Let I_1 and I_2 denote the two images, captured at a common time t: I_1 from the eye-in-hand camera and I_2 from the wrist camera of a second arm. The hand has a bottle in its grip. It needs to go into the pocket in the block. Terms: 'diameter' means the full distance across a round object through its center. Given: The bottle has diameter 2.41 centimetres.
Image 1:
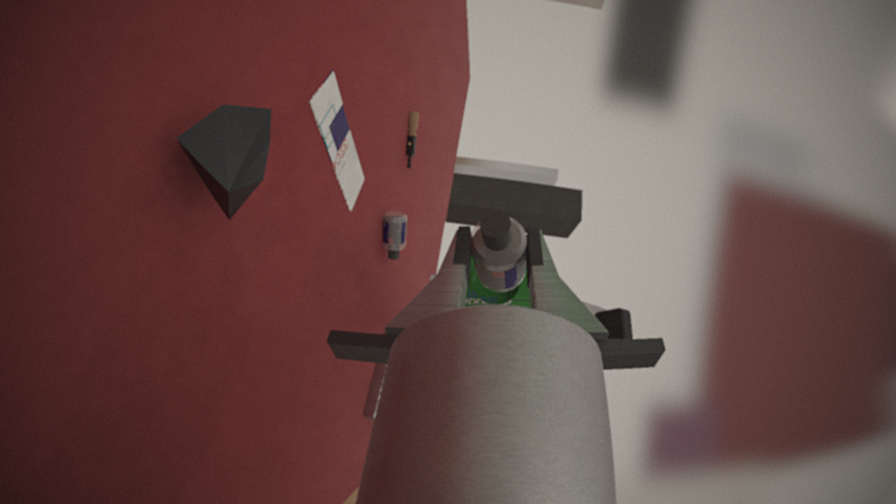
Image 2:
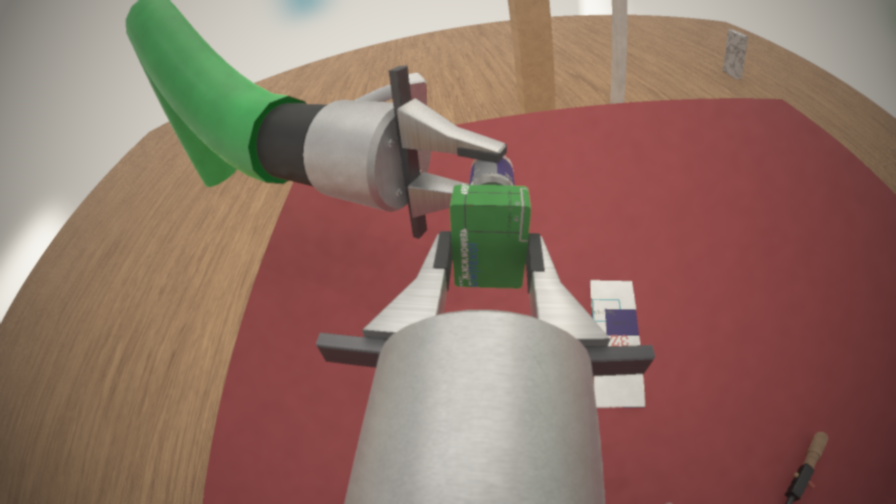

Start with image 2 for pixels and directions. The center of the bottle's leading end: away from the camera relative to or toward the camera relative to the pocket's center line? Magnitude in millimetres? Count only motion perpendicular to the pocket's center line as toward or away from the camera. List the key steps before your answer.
Image 2: leading end at (491, 199), pocket at (490, 222)
Image 1: leading end at (501, 270), pocket at (496, 282)
Let g be the gap along the axis, d the offset away from image 2's camera, and s the offset to the right in image 2
s ≈ 0.6 mm
In image 2 it looks 11.1 mm out along the axis: 0.6 g - 0.8 d = 11.1
In image 1 it looks 2.6 mm across the axis (right is positive): -1.0 d + 0.01 s = 2.6
Solving: g = 15.0 mm, d = -2.6 mm
Final answer: 2.6 mm toward
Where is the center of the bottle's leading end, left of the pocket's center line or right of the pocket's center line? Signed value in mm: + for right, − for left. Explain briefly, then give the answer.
Leading end at (491, 199), pocket at (490, 222)
Gap along the axis ≈ 14.9 mm
Pushed straight in, it lands at (491, 217)
Its miss has a component of 1.3 px right
Scale that way ≈ 2.17 px/mm
Offset = 1.3 / 2.17 = 0.6 mm
Final answer: 0.6
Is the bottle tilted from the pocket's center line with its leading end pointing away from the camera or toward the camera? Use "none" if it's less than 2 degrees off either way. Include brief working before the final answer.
Leading end at (491, 199)
30 mm back along its center line: (492, 172)
If it were straight, that would be at (492, 170)
The difference has a component of 2.7 px away from the camera
At about 1.55 px/mm, that's 2.7 / 1.55 = 1.7 mm
Its back end leans asin(1.7 / 30) = 3° that way, so its leading end points toward the camera
Final answer: toward
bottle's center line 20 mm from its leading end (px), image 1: (499, 253)
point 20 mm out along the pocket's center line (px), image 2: (490, 198)
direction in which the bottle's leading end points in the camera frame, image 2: [-0.10, 0.61, -0.78]
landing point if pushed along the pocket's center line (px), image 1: (500, 281)
